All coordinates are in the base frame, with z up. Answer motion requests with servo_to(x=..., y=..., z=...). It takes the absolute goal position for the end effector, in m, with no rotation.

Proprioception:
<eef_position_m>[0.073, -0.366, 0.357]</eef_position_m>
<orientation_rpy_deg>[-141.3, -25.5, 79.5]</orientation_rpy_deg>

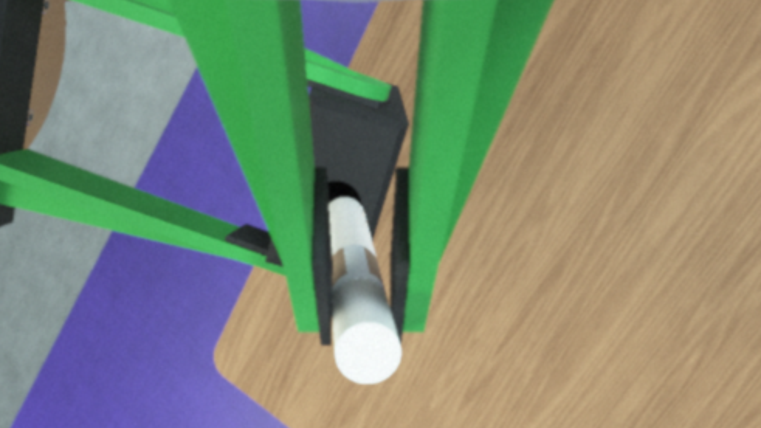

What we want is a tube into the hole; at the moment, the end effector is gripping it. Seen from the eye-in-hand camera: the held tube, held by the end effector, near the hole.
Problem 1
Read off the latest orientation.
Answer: [-141.3, -25.5, 79.5]

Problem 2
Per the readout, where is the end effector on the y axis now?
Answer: -0.366 m
